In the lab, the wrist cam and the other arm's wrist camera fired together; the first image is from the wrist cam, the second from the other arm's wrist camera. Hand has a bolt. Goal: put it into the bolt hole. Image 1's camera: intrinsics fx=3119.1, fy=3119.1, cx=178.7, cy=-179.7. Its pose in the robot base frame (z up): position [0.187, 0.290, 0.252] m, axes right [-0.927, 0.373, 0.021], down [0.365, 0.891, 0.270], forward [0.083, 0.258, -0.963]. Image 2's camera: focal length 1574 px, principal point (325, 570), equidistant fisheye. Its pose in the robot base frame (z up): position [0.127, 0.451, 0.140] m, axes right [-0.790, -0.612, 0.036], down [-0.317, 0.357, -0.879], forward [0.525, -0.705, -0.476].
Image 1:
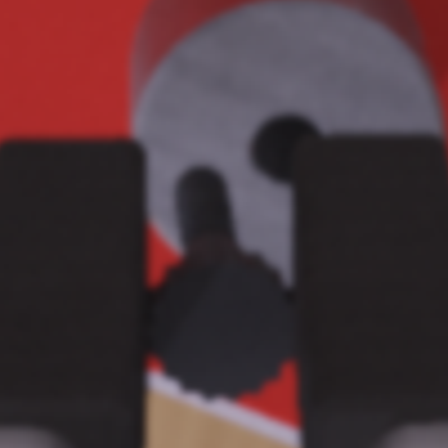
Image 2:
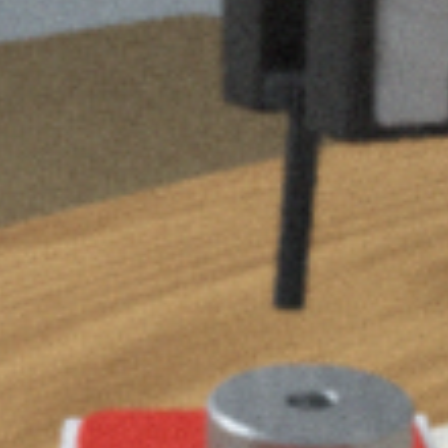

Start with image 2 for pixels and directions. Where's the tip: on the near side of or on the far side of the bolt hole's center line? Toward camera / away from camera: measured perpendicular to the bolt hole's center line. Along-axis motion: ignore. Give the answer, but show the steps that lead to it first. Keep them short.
Image 2: tip at (288, 306), bolt hole at (310, 399)
Image 1: tip at (200, 190), bolt hole at (289, 151)
Let g be the gap along the axis, d the offset away from image 2's camera, and s the offset to the right in image 2
s ≈ -2.1 mm
In image 2 it looks 7.9 mm out along the axis: 0.93 g + 0.38 d = 7.9
In image 1 it looks -5.0 mm across the axis (right is positive): -0.78 d + 0.62 s = -5.0
Solving: g = 6.6 mm, d = 4.7 mm
So: far side

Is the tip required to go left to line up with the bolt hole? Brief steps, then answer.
Tip at (288, 306), bolt hole at (310, 399)
Gap along the axis ≈ 6.6 mm
Pushed straight in, it lands at (286, 378)
Its miss has a component of 25.0 px left
Scale that way ≈ 11.65 px/mm
Offset = 25.0 / 11.65 = 2.1 mm
So: no

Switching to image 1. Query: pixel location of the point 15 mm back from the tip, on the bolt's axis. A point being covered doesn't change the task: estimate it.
(217, 294)

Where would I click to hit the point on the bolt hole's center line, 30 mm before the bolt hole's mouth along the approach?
(325, 393)

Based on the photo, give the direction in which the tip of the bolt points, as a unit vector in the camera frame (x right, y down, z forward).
[-0.05, -0.22, 0.97]

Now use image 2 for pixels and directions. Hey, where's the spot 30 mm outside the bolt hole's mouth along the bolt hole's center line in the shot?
(323, 46)

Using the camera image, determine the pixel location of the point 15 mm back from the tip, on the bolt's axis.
(303, 136)

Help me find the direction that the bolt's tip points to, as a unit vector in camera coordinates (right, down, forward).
[-0.09, 0.88, 0.47]

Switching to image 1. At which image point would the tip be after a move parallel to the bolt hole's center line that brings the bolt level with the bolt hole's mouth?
(197, 144)

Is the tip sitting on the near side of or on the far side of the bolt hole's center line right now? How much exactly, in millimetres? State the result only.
near side, 1.0 mm

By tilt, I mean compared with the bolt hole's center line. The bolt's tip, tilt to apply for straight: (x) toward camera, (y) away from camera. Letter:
x

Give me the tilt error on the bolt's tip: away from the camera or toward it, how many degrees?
Away from the camera, 3°
